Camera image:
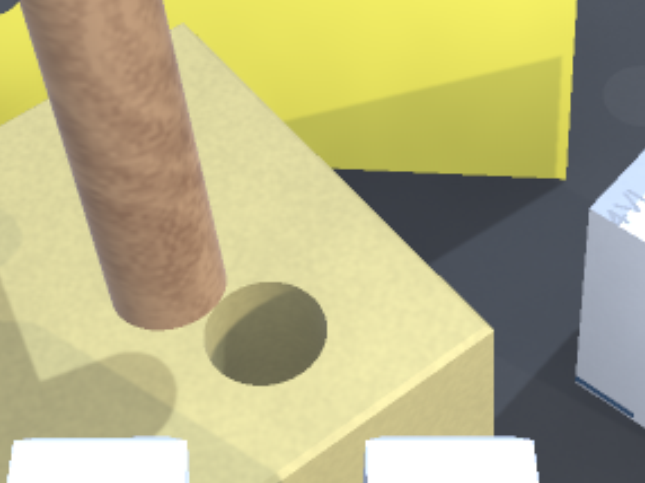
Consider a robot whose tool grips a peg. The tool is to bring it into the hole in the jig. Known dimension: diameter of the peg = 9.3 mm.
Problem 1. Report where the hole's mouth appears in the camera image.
(265, 332)

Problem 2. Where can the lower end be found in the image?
(170, 292)

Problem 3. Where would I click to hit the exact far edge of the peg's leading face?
(163, 258)

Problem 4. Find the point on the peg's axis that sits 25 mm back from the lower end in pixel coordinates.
(104, 46)

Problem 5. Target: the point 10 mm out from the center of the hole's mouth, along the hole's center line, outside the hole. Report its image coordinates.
(252, 264)

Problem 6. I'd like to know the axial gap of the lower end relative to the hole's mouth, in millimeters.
10 mm

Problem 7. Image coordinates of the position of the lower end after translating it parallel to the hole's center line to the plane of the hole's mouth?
(189, 360)

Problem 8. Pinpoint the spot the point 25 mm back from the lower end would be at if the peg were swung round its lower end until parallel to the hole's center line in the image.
(112, 82)

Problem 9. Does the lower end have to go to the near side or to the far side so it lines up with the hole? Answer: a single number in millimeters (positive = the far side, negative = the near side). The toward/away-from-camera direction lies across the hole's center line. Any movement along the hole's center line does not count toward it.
+1

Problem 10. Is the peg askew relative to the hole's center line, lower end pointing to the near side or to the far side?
near side

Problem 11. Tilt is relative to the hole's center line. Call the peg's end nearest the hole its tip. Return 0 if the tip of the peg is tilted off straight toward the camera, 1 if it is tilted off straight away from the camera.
0

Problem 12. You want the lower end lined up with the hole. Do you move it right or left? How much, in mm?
right, 7 mm

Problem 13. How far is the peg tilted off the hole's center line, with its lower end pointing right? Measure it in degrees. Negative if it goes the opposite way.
0

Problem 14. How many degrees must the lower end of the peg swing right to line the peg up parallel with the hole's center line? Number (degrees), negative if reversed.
0
